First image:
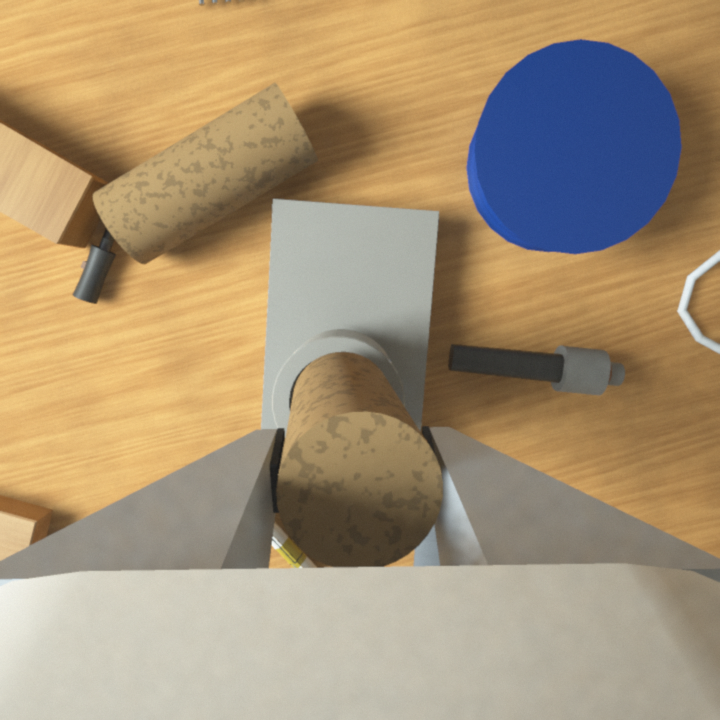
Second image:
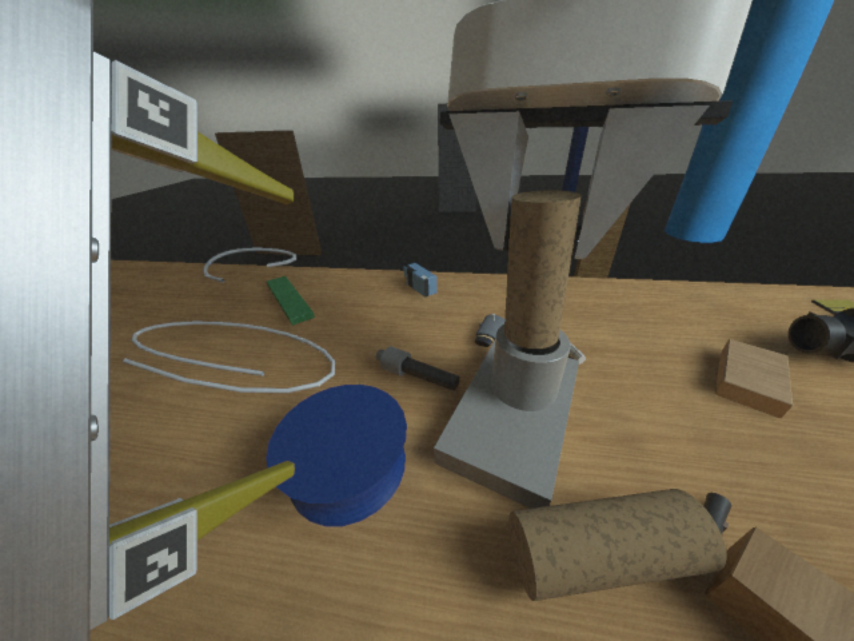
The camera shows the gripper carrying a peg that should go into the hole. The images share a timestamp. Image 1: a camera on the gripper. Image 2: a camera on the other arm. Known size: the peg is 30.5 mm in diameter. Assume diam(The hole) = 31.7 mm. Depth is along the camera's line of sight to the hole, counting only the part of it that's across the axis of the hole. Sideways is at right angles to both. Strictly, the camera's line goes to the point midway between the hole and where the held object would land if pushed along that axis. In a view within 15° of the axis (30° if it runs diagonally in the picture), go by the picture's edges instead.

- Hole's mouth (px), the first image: (338, 402)
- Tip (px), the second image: (530, 333)
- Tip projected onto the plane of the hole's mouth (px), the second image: (529, 339)
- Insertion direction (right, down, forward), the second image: [0.04, 0.83, 0.56]
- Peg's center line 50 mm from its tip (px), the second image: (539, 251)
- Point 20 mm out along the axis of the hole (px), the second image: (537, 309)
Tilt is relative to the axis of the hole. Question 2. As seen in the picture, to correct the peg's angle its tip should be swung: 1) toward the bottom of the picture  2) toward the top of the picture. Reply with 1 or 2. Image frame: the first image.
1
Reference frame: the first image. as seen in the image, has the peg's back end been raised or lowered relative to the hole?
it's been lowered.
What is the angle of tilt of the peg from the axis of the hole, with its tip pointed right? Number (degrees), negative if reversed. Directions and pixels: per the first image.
-3
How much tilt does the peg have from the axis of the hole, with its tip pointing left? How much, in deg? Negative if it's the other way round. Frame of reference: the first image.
3
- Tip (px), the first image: (342, 399)
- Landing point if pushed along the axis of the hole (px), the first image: (342, 397)
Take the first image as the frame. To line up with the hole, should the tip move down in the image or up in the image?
Down
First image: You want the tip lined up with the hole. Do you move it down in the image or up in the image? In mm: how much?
Down, 1.8 mm
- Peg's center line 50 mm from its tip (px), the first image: (351, 448)
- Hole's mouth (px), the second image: (532, 338)
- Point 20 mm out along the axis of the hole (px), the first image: (336, 415)
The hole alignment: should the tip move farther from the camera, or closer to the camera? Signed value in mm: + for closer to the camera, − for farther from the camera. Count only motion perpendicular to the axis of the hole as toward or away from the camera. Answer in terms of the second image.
-1.7
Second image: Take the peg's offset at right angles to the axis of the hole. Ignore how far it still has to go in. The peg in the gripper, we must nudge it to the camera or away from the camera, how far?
Away from the camera, 1.7 mm.
